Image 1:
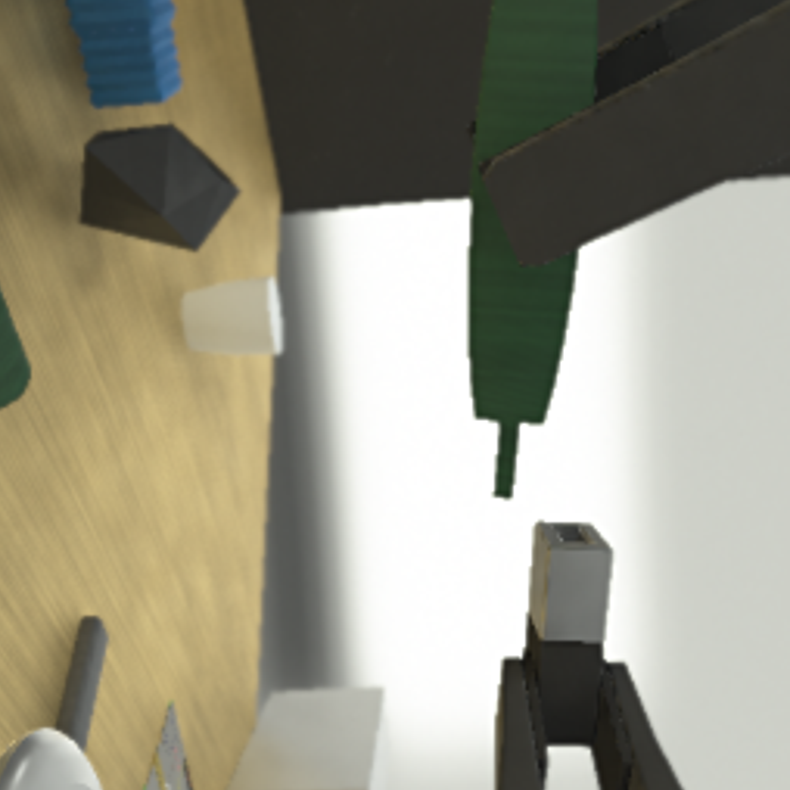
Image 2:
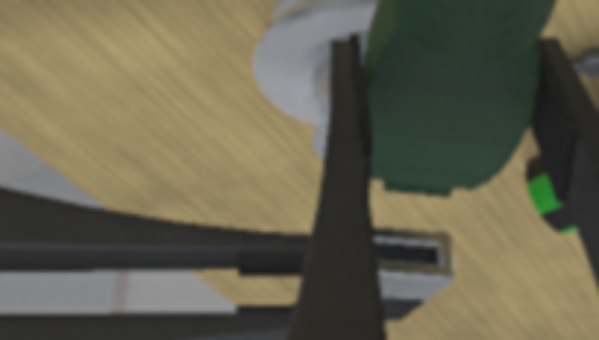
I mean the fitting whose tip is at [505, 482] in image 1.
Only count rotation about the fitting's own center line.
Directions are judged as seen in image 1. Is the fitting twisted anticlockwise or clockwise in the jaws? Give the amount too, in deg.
Clockwise, 7.2 deg
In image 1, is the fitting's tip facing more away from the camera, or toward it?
Away
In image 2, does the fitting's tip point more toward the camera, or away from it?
Away
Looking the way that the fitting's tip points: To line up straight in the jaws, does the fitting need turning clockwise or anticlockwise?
Anticlockwise
